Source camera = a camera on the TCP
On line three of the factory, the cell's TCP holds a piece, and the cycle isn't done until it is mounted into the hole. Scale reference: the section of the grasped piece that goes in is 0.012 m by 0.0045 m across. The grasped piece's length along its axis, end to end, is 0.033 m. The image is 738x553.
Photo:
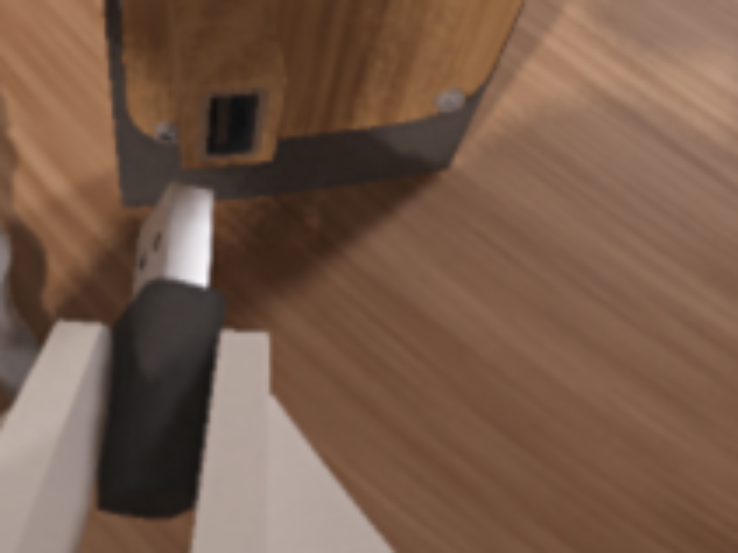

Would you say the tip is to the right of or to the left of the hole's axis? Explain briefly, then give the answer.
Tip at [175, 210], hole at [231, 126]
Gap along the axis ≈ 7.2 mm
Pushed straight in, it lands at [167, 153]
Its miss has a component of 67.3 px to the left
Scale that way ≈ 9.24 px/mm
Offset = 67.3 / 9.24 = 7.3 mm
Final answer: left

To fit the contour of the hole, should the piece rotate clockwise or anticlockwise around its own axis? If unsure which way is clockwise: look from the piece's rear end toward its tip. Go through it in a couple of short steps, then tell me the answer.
Across its tip, its midline runs from [155, 205] to [195, 215]
Matched to the hole, that would run from [154, 208] to [196, 212]
So it's rolled about 18° clockwise
Final answer: anticlockwise

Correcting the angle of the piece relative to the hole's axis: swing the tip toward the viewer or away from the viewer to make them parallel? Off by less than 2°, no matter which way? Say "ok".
toward

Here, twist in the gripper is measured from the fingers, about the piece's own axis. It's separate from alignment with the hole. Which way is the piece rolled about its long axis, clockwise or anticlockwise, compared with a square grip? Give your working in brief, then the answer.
Across its tip, its midline runs from [155, 205] to [195, 215]
Square in the fingers, that would run from [154, 209] to [196, 211]
So it's rolled about 23° clockwise
Final answer: clockwise

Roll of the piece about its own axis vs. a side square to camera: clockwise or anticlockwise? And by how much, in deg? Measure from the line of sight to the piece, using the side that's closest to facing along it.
15° clockwise

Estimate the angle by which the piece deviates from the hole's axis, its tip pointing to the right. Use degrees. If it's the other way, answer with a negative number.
11

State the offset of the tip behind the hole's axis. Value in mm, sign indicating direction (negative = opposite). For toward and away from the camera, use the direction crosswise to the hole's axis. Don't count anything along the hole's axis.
4.2

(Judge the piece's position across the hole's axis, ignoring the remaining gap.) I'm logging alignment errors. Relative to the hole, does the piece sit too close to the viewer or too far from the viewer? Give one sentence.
It sits too far from the viewer.

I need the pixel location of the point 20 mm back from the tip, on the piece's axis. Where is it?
[160, 383]

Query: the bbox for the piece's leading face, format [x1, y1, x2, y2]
[139, 179, 214, 238]

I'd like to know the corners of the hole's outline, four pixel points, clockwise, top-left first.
[209, 96], [260, 92], [251, 152], [206, 156]

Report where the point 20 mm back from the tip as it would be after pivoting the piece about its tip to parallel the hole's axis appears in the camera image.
[201, 386]

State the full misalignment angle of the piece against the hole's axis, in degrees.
12
